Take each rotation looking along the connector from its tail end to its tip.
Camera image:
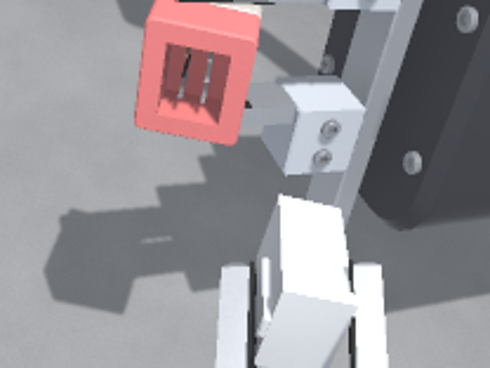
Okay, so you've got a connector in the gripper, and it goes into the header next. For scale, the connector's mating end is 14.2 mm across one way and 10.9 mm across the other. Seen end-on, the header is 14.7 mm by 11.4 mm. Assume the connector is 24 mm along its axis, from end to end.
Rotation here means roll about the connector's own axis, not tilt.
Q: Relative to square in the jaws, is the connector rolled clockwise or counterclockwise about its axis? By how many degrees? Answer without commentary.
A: 19 degrees clockwise
